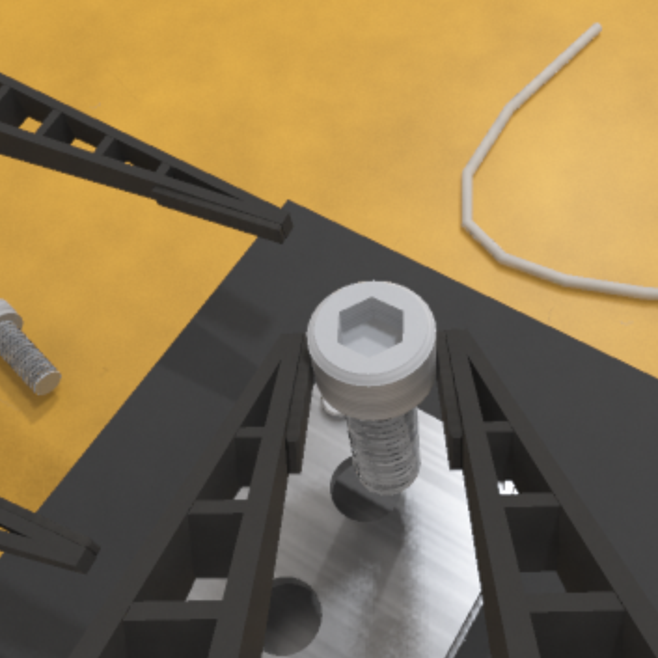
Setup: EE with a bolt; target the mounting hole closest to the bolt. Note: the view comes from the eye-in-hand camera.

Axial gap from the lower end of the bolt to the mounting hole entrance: 8.5 mm
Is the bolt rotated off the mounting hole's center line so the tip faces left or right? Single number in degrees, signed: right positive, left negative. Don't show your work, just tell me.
+1.0
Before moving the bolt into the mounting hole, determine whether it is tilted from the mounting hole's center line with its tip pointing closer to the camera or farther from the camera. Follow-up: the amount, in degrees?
6.9 deg closer
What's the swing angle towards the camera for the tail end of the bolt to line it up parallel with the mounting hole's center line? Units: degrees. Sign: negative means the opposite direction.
+6.9
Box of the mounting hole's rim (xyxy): [329, 453, 401, 521]
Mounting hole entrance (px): [365, 486]
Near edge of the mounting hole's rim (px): [369, 521]
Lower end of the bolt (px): [387, 465]
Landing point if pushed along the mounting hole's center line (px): [389, 485]
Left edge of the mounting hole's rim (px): [329, 490]
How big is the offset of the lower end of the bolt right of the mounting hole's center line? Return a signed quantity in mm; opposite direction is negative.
+3.7
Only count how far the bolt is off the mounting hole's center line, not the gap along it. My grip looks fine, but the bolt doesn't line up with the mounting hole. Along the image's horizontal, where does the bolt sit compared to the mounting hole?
To the right of it.
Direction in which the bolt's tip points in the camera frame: [0.07, 0.62, 0.78]
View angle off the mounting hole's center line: 19.7 deg
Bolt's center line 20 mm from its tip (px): [378, 394]
